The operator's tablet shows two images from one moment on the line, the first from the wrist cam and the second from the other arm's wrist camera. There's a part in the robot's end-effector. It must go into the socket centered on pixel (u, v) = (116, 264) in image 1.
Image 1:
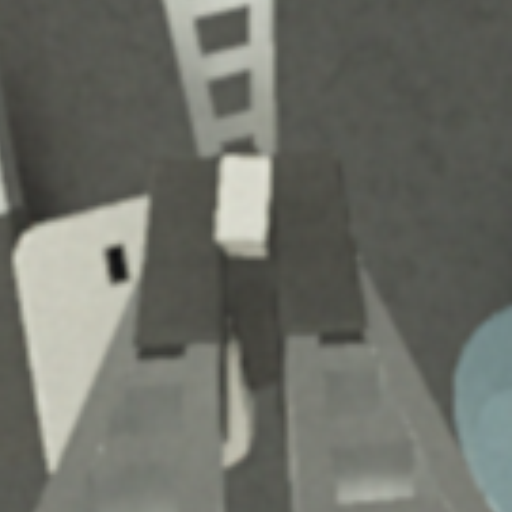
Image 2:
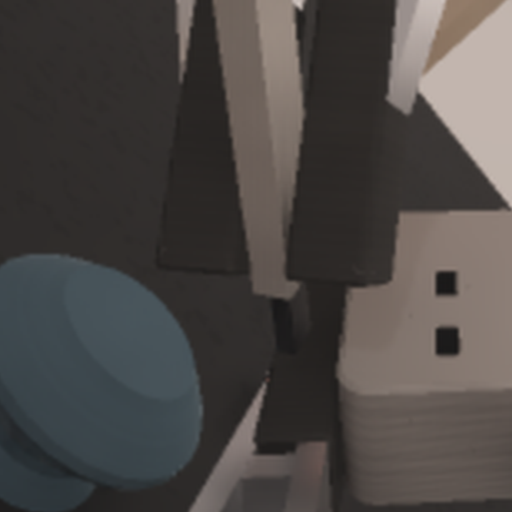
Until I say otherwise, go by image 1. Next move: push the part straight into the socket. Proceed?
No. Swing the part's rear end 3° down in the image, pivoting on its tip. Roll it 17° counterclockwise, as seen from its rear end. Move the part 15.6 mm left and 4.0 mm down in the image. Then push it straight in.
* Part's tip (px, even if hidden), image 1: (250, 229)
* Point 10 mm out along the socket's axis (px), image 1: (106, 265)
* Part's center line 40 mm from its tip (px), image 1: (243, 199)
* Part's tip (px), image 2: (294, 339)
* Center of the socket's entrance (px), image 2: (447, 341)
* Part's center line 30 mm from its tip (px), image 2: (265, 91)
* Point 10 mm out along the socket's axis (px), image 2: (445, 264)
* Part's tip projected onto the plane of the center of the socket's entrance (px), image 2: (294, 345)
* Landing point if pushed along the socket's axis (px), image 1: (250, 229)
